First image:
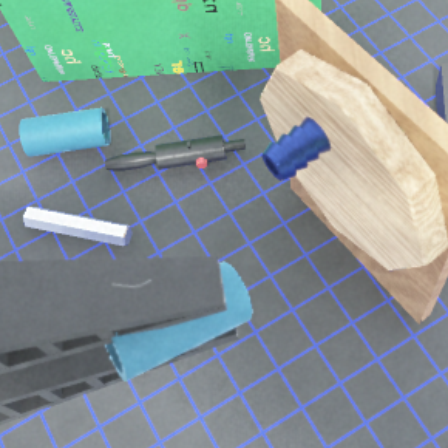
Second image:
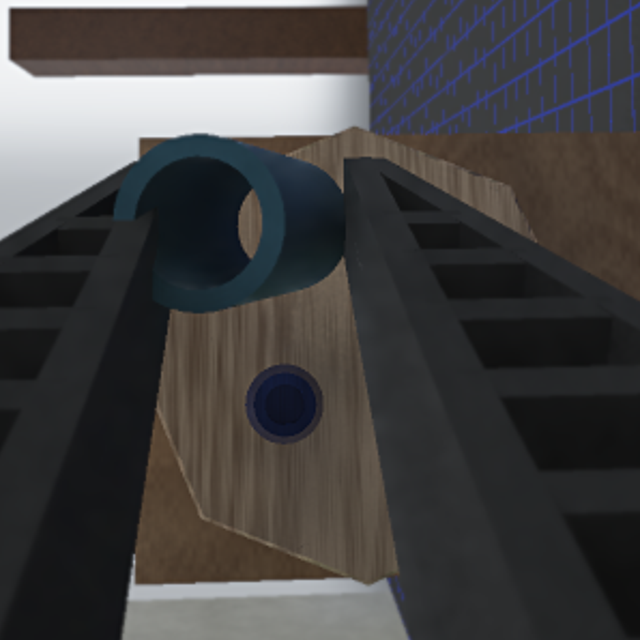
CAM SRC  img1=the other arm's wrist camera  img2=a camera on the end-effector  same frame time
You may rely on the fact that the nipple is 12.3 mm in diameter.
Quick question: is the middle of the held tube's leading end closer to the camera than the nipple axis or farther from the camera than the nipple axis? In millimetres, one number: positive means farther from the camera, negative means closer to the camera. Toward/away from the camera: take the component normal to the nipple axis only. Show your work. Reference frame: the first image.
Leading end at (236, 290), nipple at (272, 167)
Gap along the axis ≈ 31.0 mm
Pushed straight on, it lands at (324, 222)
Its miss has a component of 8.7 px closer to the camera
Scale that way ≈ 0.96 px/mm
Offset = 8.7 / 0.96 = 9.1 mm
Final answer: -9.1
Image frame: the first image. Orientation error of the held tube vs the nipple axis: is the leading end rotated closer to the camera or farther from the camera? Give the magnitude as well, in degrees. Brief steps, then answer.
If it were straight, the held tube would be seen about 83° from end-on
It's seen about 72° from end-on
Its back end leans 83 - 72 = 11° closer to the camera, so its leading end points farther from the camera
Final answer: farther, 11°
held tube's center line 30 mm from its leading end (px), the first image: (132, 339)
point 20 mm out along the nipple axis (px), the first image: (217, 207)
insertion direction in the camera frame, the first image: [0.78, -0.58, 0.24]
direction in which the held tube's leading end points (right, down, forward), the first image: [0.84, -0.36, 0.41]
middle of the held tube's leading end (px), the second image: (285, 224)
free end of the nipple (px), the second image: (285, 404)
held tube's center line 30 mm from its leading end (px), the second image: (214, 223)
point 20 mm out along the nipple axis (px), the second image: (288, 409)
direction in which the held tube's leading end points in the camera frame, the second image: [0.21, 0.05, 0.98]
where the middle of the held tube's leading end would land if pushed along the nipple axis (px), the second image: (281, 252)
